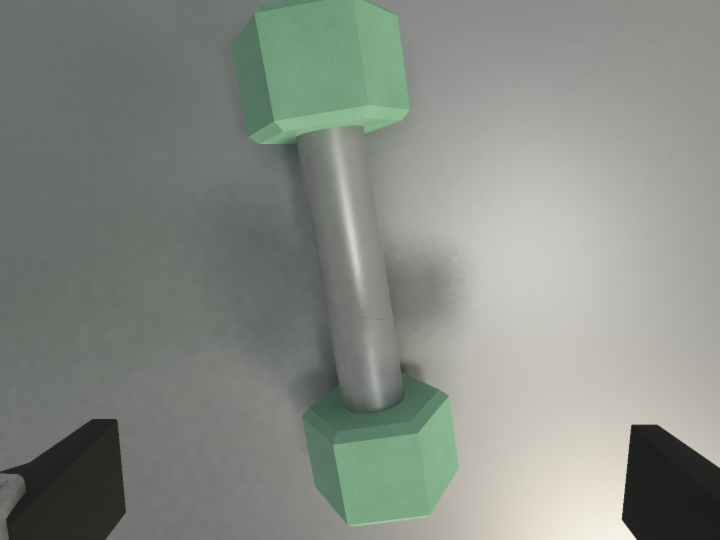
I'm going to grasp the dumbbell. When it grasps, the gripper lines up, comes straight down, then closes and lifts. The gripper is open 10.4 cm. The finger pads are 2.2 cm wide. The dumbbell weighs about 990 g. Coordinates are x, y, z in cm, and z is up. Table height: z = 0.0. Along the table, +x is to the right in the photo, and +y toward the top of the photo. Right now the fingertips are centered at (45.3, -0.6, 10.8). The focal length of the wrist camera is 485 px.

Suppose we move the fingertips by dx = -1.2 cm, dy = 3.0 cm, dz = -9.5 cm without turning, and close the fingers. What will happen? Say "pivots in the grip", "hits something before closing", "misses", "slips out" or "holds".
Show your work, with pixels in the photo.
Open fingertips: (207, 258) and (474, 259)
Their height above the table: 1.3 cm
Way in: clear.
The fingers overlap it by 2.3 cm from their tips.
Width at the pads: 2.6 cm
Once gripped, the pads press on it about 5° from head-on.
Weight: about 990 g
Center of mass: (352, 271), 0.3 cm horizontally from the middle of where it's gripped
The pads can hold that.
Answer: holds

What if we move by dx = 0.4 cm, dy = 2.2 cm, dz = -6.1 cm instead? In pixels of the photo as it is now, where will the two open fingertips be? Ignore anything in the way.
(222, 296) and (545, 297)
